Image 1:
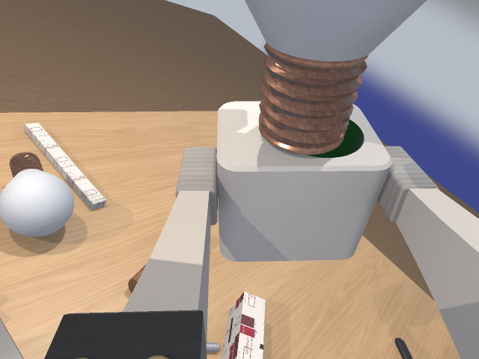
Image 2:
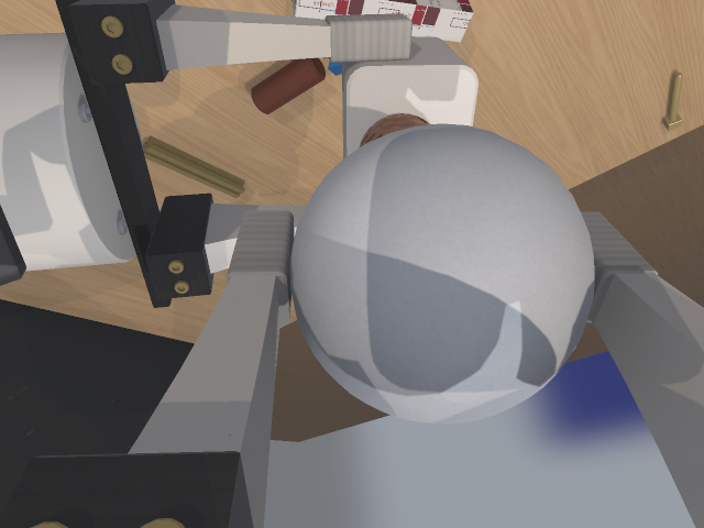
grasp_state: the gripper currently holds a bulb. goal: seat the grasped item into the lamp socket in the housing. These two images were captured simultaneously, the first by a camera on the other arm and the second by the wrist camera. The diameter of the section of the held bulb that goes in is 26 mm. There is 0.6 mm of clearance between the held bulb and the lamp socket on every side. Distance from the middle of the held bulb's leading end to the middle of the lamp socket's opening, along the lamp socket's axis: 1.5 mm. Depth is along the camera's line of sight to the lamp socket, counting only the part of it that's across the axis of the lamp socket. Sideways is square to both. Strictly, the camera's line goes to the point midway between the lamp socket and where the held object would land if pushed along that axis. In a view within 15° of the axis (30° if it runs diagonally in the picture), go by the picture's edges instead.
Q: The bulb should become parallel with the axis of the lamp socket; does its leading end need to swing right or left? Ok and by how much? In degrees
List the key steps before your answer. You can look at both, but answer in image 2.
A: Leading end at [399, 153]
50 mm back along its center line: [426, 246]
If it were straight, that would be at [428, 243]
The difference has a component of 3.2 px left
At about 4.65 px/mm, that's 3.2 / 4.65 = 0.7 mm
Its back end leans asin(0.7 / 50) = 1° that way, so its leading end points right
Answer: 1° left
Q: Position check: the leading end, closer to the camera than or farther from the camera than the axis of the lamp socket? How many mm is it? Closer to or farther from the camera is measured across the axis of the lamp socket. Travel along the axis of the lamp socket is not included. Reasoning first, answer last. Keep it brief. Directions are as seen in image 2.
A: Image 2: leading end at [399, 153], lamp socket at [404, 169]
Image 1: leading end at [300, 130], lamp socket at [318, 130]
Let g be the gap along the axis, d the offset away from image 2's camera, and s the offset to the right in image 2
s ≈ 0.0 mm
In image 2 it looks -5.1 mm out along the axis: 0.44 g + 0.9 d = -5.1
In image 1 it looks -0.8 mm out along the axis: 0.85 g + 0.33 d + 0.4 s = -0.8
Solving: g = 1.6 mm, d = -6.4 mm
Answer: 6.4 mm closer
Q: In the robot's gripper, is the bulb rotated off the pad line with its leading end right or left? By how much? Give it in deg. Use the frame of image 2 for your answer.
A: 1° right
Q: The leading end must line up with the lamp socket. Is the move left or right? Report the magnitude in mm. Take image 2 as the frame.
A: 0.0 mm
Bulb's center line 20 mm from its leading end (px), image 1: [313, 64]
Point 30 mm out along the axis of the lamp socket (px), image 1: [340, 26]
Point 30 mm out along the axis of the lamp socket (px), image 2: [420, 217]
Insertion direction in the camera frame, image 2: [-0.05, -0.58, 0.81]
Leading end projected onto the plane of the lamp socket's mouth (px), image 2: [398, 151]
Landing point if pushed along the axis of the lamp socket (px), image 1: [299, 134]
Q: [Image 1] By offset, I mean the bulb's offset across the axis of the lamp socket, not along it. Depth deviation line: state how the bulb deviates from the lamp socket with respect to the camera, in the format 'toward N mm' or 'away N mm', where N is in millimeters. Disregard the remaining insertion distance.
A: toward 3.9 mm
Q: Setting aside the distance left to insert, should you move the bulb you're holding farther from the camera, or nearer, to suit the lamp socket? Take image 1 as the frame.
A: Farther
